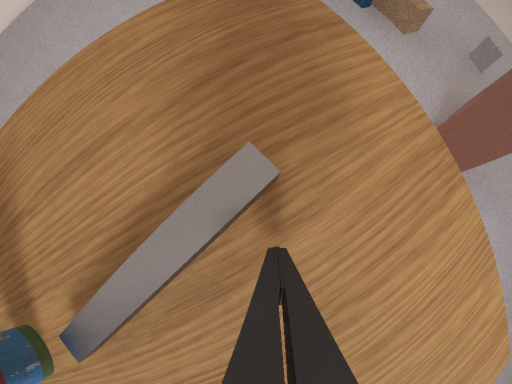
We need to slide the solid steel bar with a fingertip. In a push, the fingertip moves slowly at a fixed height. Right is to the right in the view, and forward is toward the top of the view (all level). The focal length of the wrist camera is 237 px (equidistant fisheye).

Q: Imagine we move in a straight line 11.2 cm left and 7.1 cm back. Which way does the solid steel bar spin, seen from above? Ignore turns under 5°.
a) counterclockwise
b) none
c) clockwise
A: b
